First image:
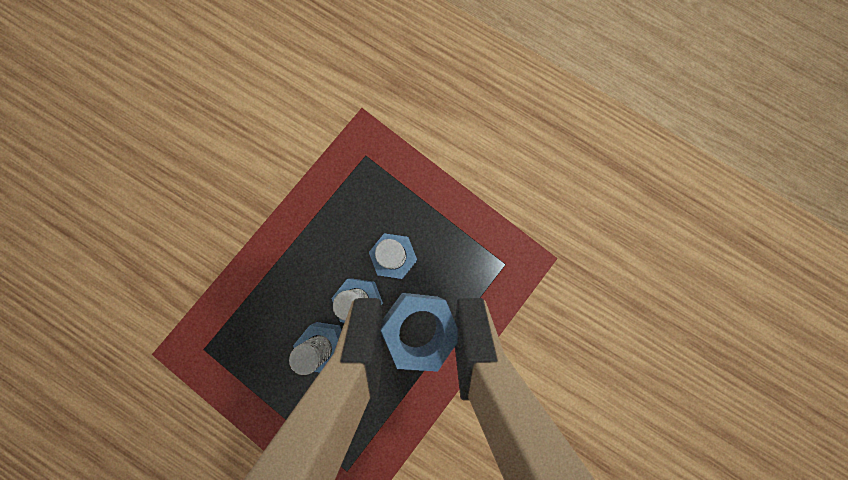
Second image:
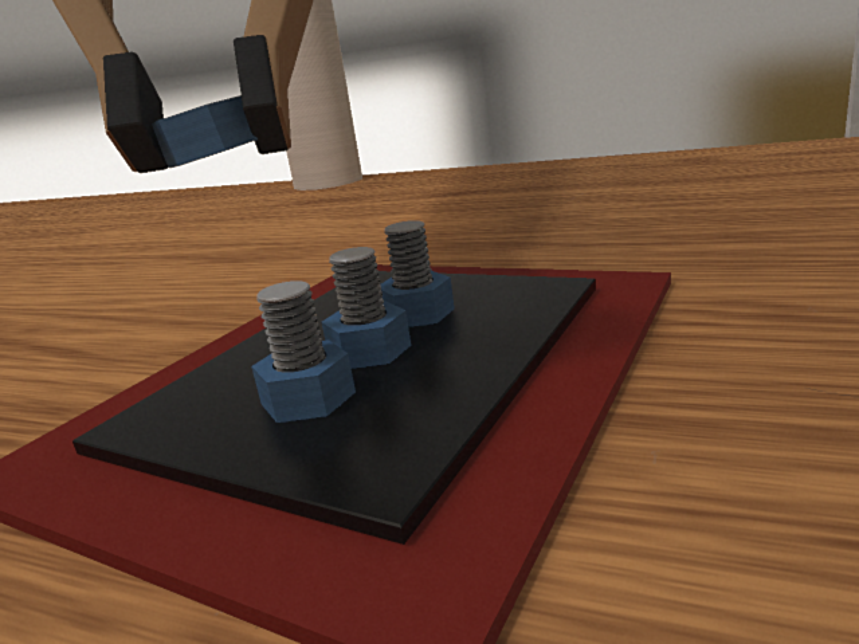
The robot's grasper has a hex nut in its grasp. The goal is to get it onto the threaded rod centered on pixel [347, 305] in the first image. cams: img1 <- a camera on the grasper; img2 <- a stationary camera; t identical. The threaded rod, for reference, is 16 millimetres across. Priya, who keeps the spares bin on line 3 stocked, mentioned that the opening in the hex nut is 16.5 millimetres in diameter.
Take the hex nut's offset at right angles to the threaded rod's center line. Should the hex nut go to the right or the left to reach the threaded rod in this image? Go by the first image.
The left

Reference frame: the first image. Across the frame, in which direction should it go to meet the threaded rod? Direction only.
left

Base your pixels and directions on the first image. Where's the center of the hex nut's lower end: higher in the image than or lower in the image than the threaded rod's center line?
lower

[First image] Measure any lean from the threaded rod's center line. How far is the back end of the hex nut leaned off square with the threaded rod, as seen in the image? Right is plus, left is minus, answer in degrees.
9°
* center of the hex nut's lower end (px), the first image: (416,326)
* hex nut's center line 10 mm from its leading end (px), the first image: (420,331)
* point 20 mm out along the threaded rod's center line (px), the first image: (337,310)
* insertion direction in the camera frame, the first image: [-0.01, 0.09, 1.00]
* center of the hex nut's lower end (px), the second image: (213,154)
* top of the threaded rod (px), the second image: (351,253)
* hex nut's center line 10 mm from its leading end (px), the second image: (200,122)
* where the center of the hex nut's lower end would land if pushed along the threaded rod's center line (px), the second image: (242,269)
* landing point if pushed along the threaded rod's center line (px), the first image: (416,314)
